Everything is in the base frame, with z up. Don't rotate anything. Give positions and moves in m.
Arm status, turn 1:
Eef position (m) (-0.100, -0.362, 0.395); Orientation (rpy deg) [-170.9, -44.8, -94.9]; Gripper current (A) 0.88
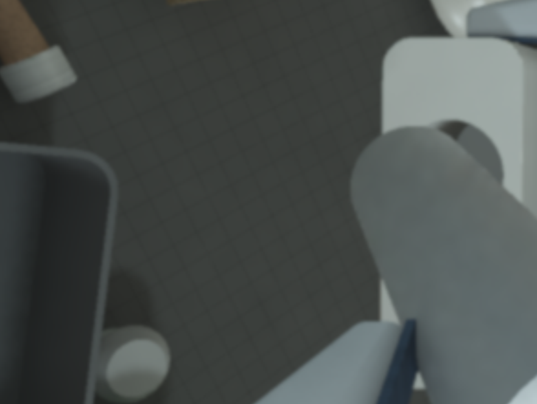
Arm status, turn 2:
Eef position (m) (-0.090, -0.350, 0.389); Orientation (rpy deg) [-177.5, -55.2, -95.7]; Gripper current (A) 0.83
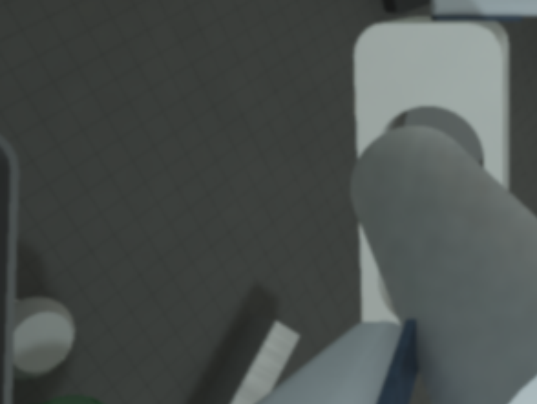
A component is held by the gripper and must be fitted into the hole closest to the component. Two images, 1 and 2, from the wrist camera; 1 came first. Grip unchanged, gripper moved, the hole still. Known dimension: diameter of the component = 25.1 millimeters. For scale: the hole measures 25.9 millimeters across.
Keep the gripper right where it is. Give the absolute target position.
(-0.090, -0.350, 0.389)
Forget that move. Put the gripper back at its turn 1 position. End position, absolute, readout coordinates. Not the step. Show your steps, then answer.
Now at (-0.090, -0.350, 0.389)
Move by (-0.010, -0.012, 0.006)
x: -0.090 - 0.010 = -0.100
y: -0.350 - 0.012 = -0.362
z: 0.389 + 0.006 = 0.395
Final answer: (-0.100, -0.362, 0.395)
